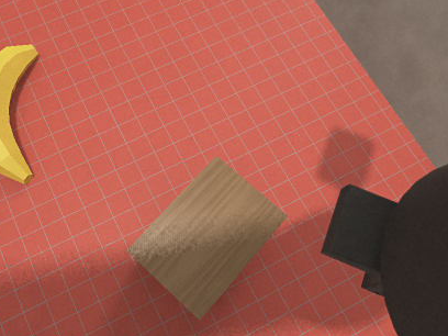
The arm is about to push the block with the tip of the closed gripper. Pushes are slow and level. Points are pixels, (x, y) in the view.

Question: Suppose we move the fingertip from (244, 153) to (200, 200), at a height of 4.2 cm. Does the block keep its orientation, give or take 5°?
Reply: No
